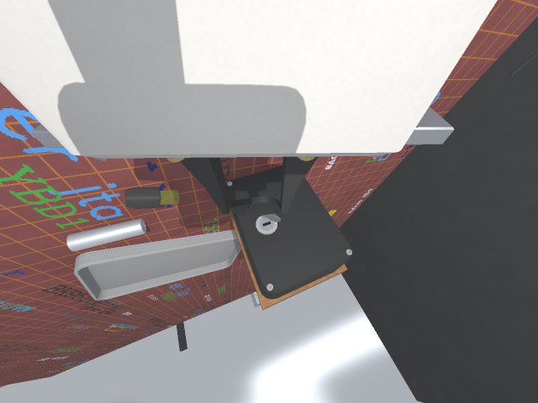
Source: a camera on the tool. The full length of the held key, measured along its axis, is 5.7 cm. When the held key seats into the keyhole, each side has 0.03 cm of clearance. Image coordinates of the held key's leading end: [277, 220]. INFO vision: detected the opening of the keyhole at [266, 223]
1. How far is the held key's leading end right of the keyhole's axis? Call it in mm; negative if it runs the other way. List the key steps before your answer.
Leading end at [277, 220], keyhole at [266, 223]
Gap along the axis ≈ 11.5 mm
Pushed straight in, it lands at [276, 227]
Its miss has a component of 10.2 px right
Scale that way ≈ 1.22 px/mm
Offset = 10.2 / 1.22 = 8.4 mm
=> 8.4
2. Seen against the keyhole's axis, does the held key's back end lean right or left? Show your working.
Leading end at [277, 220]
50 mm back along its center line: [252, 204]
If it were straight, that would be at [284, 177]
The difference has a component of 28.5 px left
At about 1.86 px/mm, that's 28.5 / 1.86 = 15.3 mm
Its back end leans asin(15.3 / 50) = 18° that way, so its leading end points right
=> left
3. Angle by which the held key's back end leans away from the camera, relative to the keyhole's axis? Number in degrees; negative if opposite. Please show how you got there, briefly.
Leading end at [277, 220]
50 mm back along its center line: [252, 204]
If it were straight, that would be at [284, 177]
The difference has a component of 24.3 px toward the camera
At about 1.49 px/mm, that's 24.3 / 1.49 = 16.3 mm
Its back end leans asin(16.3 / 50) = 19° that way, so its leading end points away from the camera
=> -19
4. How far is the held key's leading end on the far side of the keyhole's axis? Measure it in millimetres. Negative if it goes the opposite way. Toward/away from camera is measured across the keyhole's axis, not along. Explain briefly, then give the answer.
Leading end at [277, 220], keyhole at [266, 223]
Gap along the axis ≈ 11.5 mm
Pushed straight in, it lands at [276, 227]
Its miss has a component of 2.4 px toward the camera
Scale that way ≈ 1.1 px/mm
Offset = 2.4 / 1.1 = 2.2 mm
=> -2.2
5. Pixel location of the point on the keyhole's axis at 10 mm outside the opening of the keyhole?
[267, 218]
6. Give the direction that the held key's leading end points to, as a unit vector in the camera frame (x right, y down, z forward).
[0.31, 0.26, 0.92]
